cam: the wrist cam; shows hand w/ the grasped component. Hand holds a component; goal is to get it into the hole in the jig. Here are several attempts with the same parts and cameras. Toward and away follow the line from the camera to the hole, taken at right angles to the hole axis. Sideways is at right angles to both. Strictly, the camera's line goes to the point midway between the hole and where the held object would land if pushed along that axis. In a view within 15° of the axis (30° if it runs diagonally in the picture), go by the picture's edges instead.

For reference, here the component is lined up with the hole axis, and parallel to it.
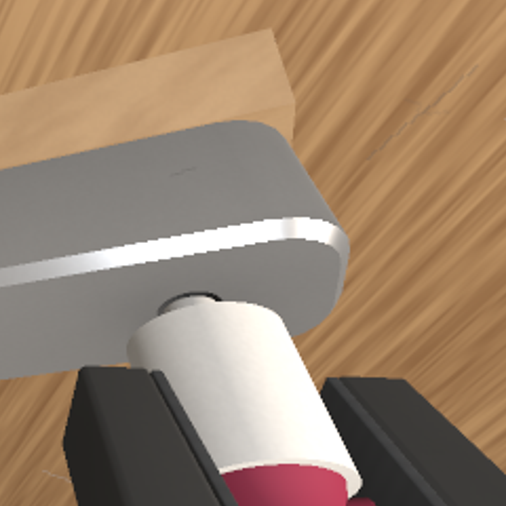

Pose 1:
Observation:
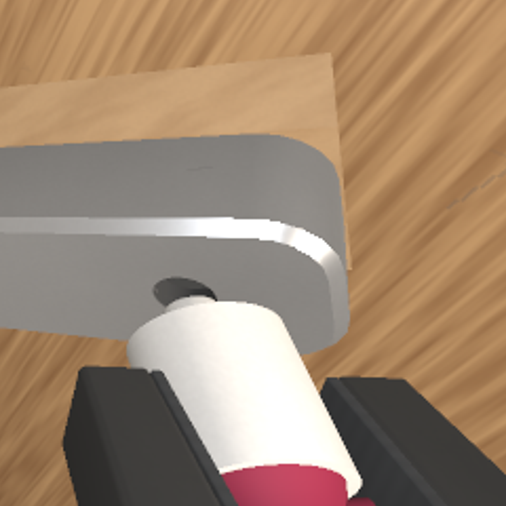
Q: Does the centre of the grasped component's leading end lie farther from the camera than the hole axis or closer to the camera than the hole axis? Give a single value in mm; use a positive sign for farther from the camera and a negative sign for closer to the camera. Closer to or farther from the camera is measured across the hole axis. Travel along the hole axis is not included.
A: -6.6

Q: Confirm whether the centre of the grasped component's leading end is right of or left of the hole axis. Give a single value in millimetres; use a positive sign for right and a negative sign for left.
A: 1.0
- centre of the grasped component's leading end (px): (190, 310)
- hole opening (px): (184, 296)
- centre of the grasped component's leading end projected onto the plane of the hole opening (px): (194, 271)

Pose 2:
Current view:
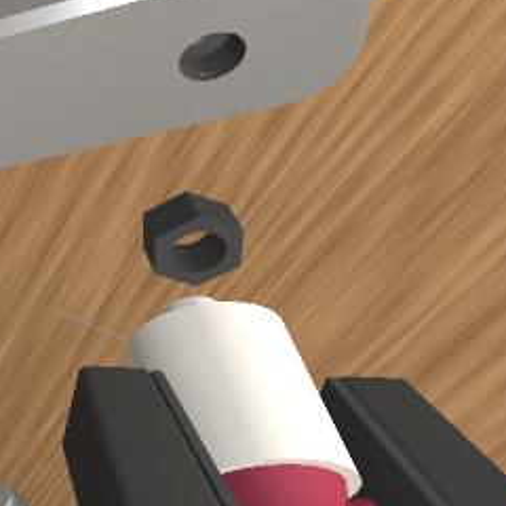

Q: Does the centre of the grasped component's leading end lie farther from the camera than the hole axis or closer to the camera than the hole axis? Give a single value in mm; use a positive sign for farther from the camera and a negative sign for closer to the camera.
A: 22.0

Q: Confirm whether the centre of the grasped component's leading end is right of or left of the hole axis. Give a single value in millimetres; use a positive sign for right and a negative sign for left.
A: -17.5

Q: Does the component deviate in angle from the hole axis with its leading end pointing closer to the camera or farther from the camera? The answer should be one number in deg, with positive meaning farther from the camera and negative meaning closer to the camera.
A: 0.5
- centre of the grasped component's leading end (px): (190, 310)
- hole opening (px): (212, 57)
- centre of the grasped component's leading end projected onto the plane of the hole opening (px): (139, 184)

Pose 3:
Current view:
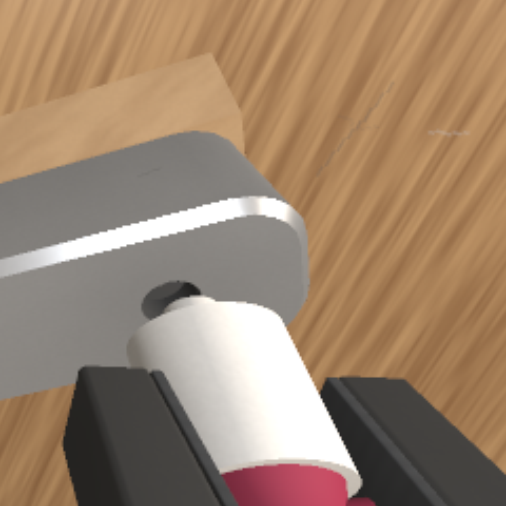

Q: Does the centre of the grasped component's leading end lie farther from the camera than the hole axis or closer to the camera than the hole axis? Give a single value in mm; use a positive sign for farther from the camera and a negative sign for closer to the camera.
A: -3.3

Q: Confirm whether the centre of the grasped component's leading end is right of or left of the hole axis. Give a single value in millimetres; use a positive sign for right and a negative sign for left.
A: 1.8

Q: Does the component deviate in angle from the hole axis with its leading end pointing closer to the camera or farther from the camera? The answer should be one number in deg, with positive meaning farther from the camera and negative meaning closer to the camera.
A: -10.4
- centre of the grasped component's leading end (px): (190, 310)
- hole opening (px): (171, 302)
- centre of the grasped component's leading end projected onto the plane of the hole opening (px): (174, 284)

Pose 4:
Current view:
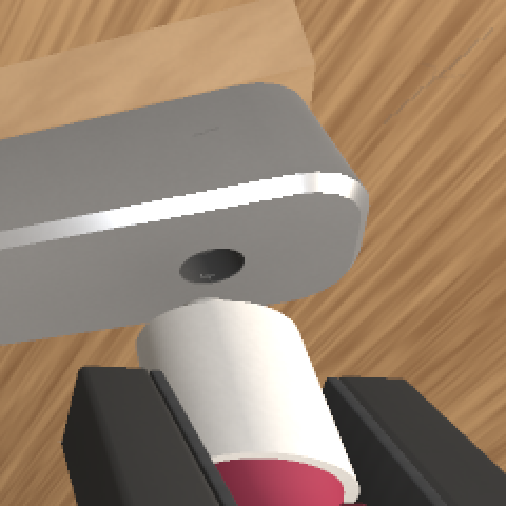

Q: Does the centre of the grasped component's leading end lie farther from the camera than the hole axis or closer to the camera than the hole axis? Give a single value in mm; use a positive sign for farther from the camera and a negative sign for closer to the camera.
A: 1.1

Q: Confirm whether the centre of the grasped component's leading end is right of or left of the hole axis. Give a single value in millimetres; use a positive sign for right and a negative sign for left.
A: -3.3

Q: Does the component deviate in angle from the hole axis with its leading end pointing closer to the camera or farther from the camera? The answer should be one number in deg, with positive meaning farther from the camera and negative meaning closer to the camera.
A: 4.7
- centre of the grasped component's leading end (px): (205, 312)
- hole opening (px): (211, 266)
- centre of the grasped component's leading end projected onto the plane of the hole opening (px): (190, 276)
